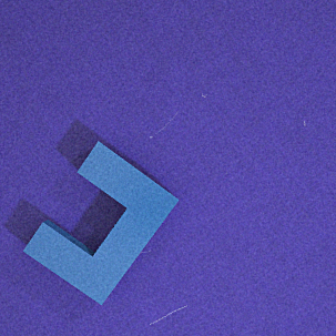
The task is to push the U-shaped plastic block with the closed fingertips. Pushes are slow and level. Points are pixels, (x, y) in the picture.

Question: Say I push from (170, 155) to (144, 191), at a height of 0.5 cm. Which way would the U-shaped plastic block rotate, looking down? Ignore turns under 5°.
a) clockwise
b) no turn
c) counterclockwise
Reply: b
